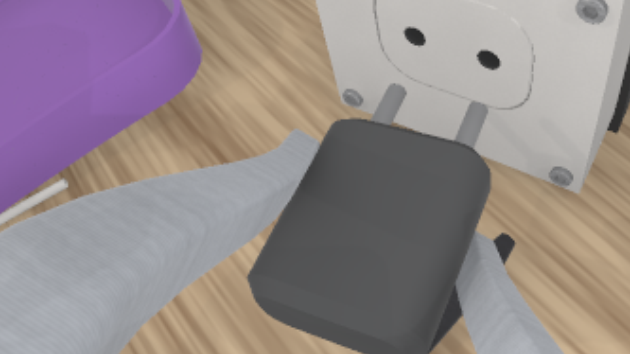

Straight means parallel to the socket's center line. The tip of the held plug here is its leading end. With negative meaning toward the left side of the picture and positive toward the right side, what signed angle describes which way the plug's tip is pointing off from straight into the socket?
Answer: -7°
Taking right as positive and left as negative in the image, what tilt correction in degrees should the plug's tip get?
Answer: 7°
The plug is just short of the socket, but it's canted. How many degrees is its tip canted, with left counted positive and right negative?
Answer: +7°
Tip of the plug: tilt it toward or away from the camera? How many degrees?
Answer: Toward, 3°
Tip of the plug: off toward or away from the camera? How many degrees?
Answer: Away, 3°
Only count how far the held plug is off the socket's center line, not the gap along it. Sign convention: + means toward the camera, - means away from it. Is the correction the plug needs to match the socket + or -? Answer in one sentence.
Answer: The correction is +.
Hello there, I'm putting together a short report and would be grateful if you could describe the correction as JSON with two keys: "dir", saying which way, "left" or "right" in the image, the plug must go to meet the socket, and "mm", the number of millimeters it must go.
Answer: {"dir": "left", "mm": 4.1}
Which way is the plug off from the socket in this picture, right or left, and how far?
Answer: Right, 4.1 mm
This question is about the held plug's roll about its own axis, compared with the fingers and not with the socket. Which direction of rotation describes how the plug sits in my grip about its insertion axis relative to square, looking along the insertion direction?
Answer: Counterclockwise
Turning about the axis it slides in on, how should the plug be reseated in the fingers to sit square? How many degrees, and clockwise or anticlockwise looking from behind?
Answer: 29 degrees clockwise
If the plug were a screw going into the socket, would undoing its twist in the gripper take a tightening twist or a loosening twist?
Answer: It would take a tightening twist of 29 degrees.
